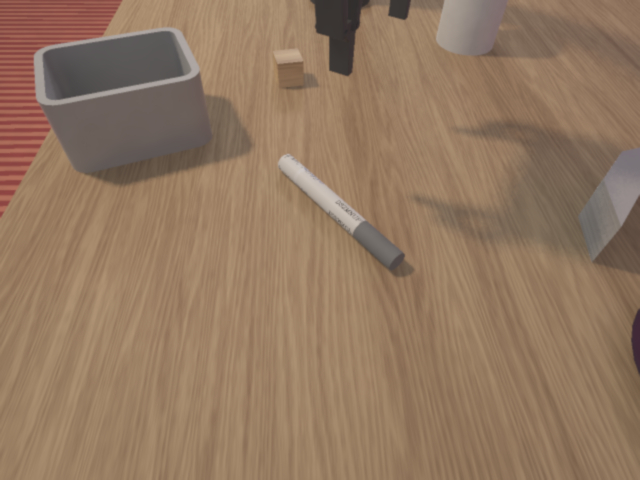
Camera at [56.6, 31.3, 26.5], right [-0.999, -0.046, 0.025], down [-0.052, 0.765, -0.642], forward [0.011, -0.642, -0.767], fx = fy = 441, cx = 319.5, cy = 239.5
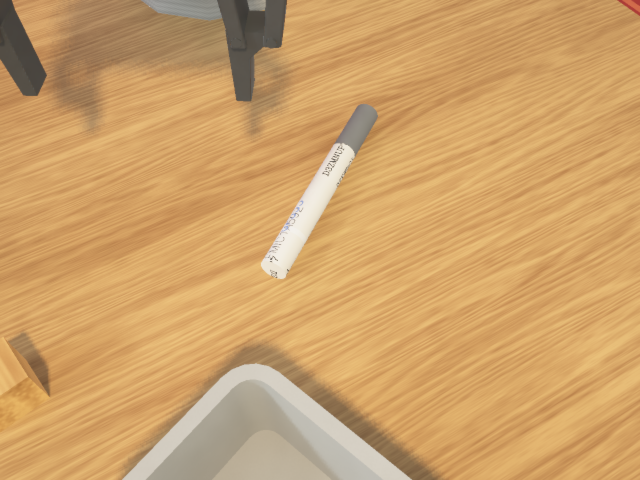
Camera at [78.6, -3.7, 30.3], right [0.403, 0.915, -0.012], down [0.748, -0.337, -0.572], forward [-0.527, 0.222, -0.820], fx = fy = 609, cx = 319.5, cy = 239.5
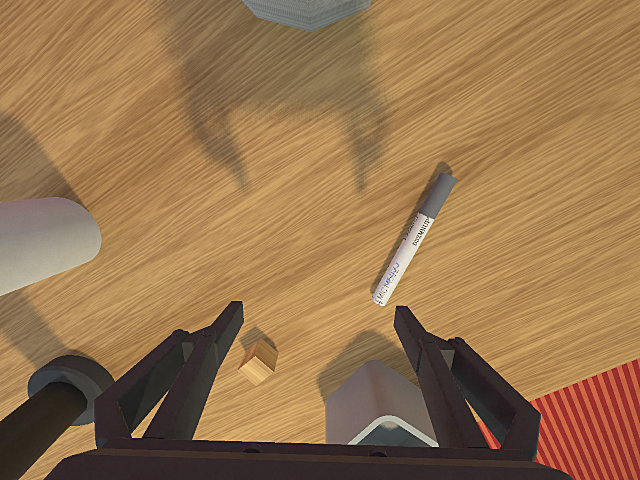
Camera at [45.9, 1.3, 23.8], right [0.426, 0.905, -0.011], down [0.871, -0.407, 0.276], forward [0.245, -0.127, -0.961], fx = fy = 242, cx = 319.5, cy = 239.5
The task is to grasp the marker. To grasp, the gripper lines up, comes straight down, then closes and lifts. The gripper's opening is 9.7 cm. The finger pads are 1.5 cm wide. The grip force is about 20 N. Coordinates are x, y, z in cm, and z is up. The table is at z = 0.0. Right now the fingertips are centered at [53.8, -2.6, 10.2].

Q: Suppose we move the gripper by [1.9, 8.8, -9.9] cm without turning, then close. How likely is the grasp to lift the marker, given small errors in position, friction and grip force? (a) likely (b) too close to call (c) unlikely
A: a
